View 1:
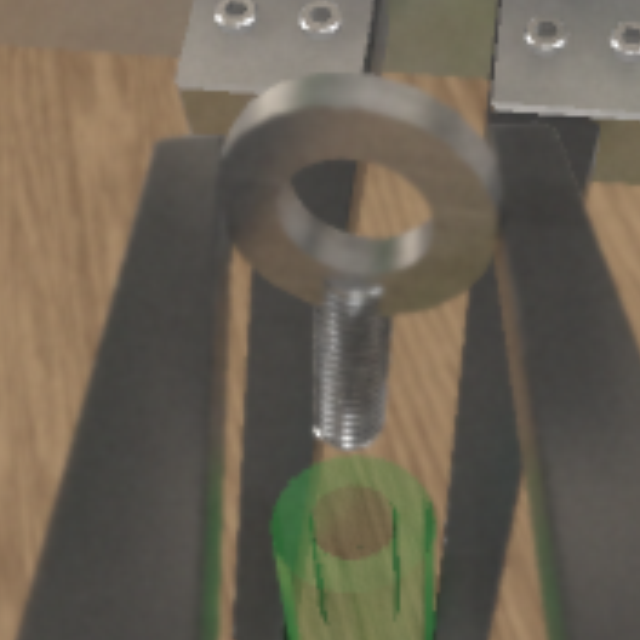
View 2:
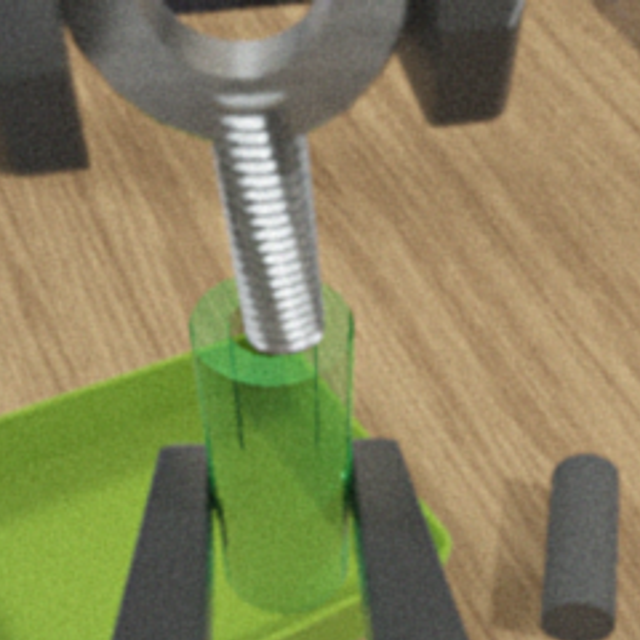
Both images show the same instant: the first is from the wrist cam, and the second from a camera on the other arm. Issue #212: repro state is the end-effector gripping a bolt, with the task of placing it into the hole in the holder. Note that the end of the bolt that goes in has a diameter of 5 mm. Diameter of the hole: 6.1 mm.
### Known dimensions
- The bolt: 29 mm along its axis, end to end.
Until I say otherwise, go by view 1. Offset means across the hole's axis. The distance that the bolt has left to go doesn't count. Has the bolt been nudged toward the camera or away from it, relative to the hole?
Away from it

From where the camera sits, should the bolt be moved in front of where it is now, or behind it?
in front

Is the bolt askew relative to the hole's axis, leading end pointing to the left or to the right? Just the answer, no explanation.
Left

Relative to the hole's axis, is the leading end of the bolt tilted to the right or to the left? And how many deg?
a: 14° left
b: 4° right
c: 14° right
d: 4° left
d
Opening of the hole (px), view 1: (353, 521)
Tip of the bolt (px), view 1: (348, 423)
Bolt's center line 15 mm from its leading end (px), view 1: (356, 274)
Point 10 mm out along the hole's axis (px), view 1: (347, 435)
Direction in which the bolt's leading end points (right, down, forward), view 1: [-0.11, 0.60, 0.79]
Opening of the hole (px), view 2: (272, 325)
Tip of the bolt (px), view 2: (286, 329)
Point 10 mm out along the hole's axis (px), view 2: (264, 193)
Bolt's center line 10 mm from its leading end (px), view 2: (265, 184)
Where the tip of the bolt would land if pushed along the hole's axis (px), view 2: (288, 379)
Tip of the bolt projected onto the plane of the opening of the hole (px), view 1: (350, 459)

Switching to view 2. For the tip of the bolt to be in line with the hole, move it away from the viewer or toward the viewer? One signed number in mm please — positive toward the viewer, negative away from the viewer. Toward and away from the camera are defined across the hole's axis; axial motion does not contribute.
-5

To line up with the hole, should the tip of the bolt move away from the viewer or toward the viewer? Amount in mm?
Away, 5 mm
